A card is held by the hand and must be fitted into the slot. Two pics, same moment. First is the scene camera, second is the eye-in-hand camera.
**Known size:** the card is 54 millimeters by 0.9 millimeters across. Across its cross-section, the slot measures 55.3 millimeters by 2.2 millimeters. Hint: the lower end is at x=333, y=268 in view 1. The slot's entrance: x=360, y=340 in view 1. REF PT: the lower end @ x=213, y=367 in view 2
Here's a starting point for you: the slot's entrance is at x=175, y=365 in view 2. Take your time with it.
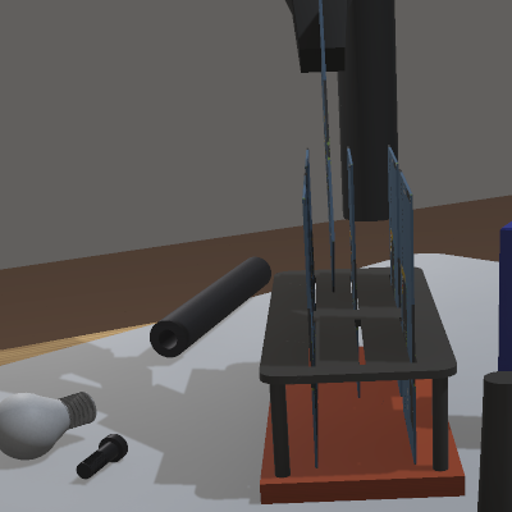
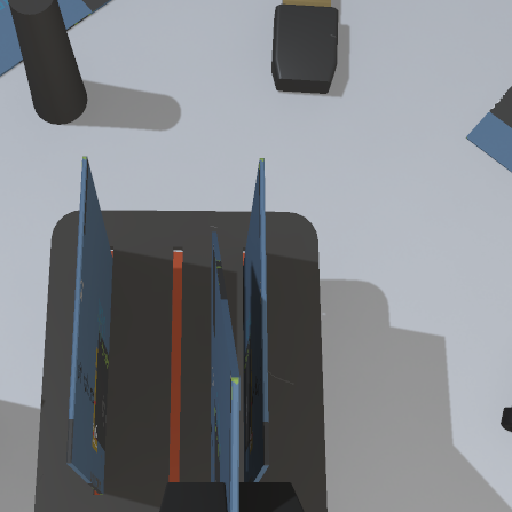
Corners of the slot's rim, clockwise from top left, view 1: x=354, y=319, x=360, y=319, x=366, y=364, x=359, y=364
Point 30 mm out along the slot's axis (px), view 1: x=357, y=250
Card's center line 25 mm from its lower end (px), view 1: x=329, y=196
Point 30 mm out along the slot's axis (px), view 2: x=173, y=332
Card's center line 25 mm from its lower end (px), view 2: x=217, y=413
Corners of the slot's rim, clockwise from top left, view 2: x=173, y=247, x=182, y=247, x=178, y=494, x=168, y=494
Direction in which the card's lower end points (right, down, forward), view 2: [0.00, -0.18, 0.98]
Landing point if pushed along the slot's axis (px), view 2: x=211, y=389
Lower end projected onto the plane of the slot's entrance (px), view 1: x=336, y=337
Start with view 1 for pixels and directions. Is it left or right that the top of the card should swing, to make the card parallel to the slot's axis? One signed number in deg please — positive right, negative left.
1.0
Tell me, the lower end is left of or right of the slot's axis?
Left
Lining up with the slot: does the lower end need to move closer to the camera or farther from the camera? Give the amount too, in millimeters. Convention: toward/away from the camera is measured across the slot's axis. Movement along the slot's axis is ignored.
5.1 mm closer
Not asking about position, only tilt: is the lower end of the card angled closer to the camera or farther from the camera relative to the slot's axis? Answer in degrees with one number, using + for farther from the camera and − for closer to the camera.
-29.9
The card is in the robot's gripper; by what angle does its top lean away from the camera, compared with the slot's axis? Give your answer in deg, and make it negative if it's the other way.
29.9
